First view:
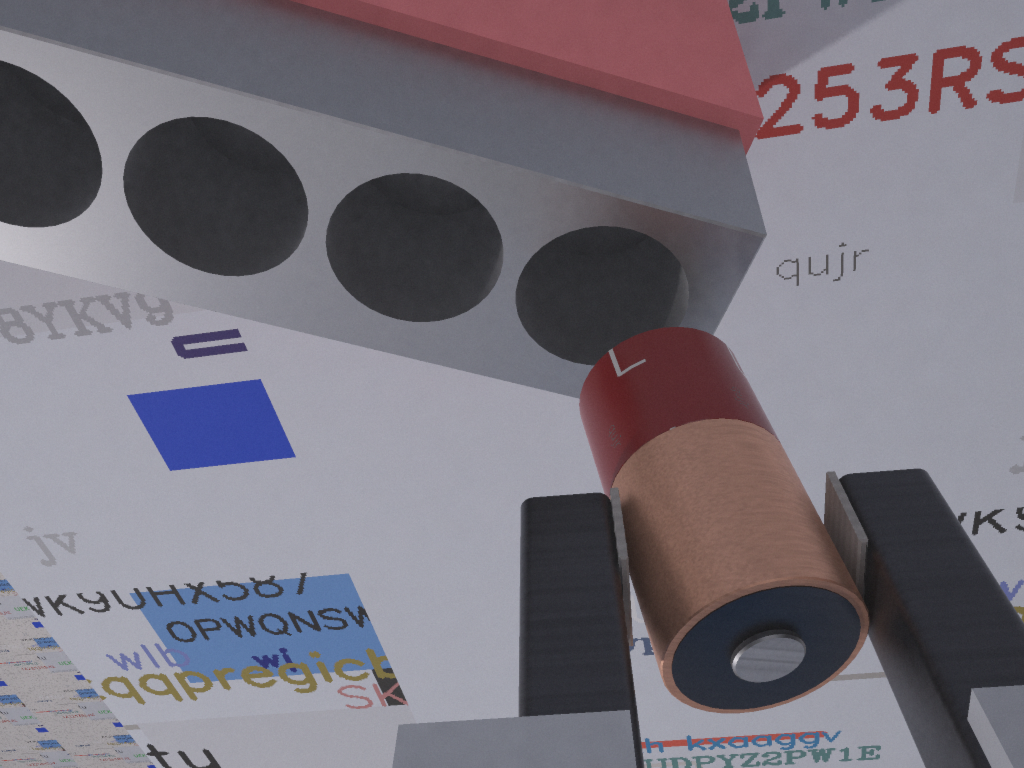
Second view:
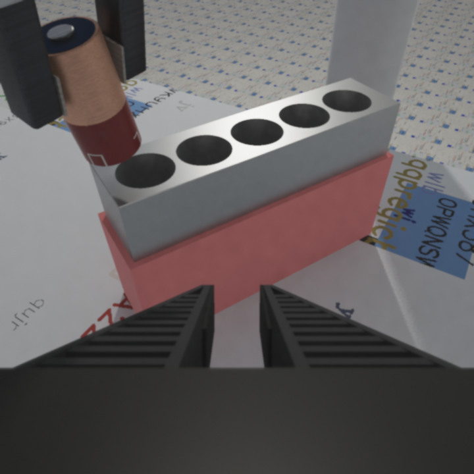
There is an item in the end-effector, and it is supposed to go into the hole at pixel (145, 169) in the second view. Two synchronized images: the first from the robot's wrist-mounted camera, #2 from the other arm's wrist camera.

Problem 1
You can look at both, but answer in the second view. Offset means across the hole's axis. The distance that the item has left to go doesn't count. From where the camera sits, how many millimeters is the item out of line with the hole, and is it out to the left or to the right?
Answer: 11.7 mm, to the left
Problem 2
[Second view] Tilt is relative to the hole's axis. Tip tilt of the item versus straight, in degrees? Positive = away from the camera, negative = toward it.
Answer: +8°
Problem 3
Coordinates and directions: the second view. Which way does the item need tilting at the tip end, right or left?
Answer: Left
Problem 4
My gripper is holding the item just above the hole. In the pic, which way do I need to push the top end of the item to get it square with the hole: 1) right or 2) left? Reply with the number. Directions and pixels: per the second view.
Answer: 1
